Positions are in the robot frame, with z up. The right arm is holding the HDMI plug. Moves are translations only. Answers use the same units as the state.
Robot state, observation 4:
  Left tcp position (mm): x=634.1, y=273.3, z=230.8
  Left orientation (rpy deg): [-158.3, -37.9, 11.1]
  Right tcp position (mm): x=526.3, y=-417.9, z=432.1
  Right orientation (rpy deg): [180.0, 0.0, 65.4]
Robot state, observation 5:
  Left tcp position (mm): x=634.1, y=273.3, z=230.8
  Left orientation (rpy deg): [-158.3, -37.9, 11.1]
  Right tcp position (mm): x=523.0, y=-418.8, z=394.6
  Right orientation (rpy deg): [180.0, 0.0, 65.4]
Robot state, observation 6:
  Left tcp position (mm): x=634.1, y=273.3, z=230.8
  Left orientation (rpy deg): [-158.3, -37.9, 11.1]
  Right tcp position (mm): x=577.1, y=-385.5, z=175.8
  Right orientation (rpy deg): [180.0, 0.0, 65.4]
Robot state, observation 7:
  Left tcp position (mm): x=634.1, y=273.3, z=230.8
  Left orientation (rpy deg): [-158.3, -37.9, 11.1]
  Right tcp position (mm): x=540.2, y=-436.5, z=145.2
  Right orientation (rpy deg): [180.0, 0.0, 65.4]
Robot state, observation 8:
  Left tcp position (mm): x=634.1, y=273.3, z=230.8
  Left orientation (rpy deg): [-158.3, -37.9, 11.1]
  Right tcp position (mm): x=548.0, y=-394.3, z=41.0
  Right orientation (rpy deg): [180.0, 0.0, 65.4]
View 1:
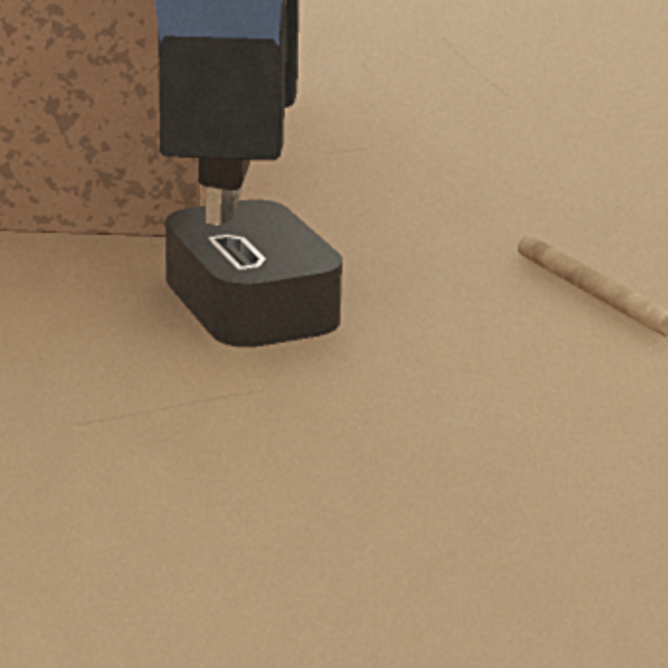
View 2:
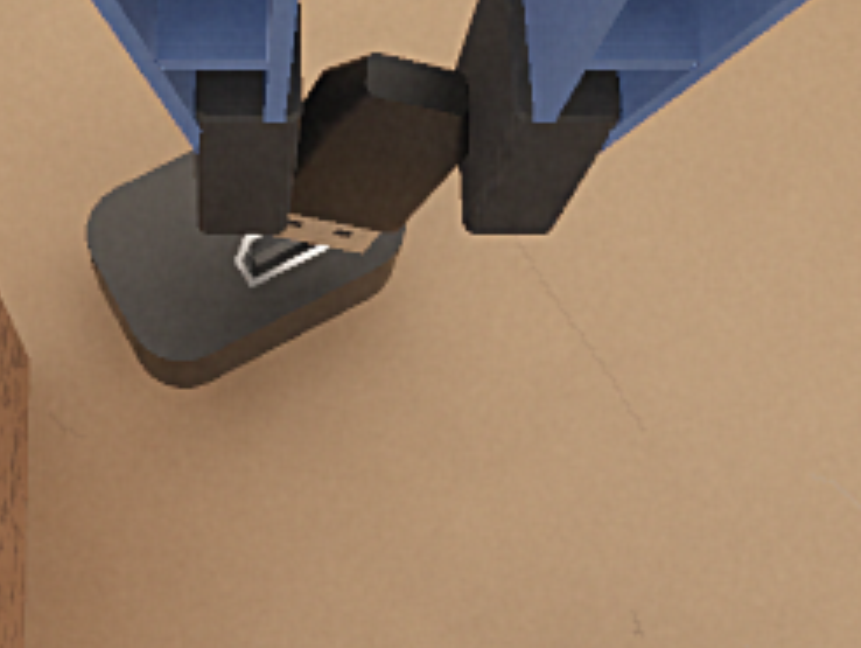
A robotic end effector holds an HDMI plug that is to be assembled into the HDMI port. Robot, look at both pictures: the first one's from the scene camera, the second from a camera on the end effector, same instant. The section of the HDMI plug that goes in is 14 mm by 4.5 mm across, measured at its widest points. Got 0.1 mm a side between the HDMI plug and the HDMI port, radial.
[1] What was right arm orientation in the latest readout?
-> [180.0, 0.0, 65.4]
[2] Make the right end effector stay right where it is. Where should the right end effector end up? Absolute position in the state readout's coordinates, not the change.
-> x=548.0, y=-394.3, z=41.0
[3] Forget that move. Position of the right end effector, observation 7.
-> x=540.2, y=-436.5, z=145.2
